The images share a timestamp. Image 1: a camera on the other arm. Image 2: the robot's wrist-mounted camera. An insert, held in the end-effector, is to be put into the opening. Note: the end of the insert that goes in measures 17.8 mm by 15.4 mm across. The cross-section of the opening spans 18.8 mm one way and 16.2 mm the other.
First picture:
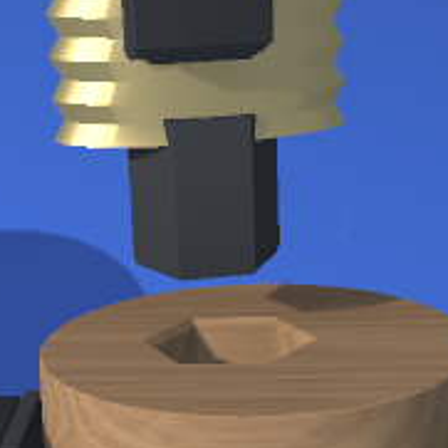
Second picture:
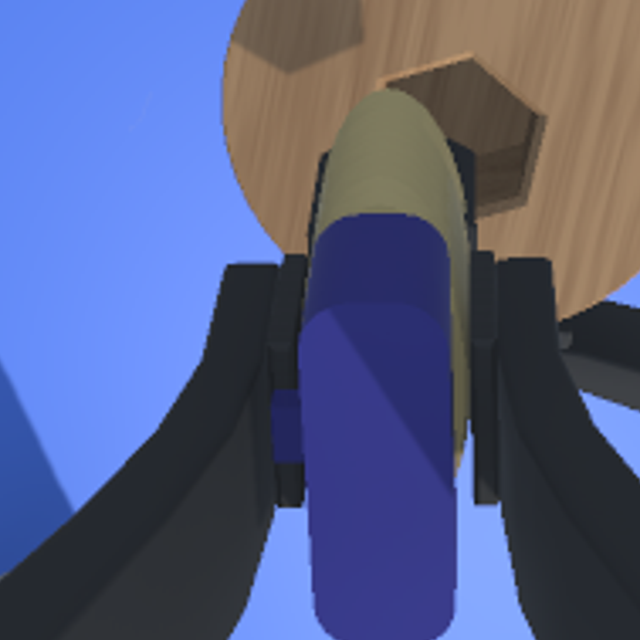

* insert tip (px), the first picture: (207, 258)
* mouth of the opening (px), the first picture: (229, 339)
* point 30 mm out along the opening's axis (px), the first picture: (222, 88)
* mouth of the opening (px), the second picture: (452, 142)
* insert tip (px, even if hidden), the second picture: (399, 190)
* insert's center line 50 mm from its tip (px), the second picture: (380, 459)
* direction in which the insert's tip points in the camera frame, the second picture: [0.03, -0.35, 0.94]
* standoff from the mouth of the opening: 9 mm
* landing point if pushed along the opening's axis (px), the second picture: (407, 156)
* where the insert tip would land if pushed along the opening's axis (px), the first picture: (209, 328)
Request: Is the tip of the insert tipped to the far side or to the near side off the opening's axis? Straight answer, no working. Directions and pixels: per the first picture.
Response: far side
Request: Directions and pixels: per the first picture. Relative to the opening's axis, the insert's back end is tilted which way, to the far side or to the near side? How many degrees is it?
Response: near side, 3.8 deg
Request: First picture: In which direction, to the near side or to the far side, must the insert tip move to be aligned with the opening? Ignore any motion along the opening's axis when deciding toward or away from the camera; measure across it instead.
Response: near side
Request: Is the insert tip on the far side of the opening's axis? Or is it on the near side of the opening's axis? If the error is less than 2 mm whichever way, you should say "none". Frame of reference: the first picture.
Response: far side
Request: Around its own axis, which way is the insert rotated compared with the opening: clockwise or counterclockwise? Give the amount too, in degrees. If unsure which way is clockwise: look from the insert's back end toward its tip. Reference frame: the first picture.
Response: counterclockwise, 13.2 deg
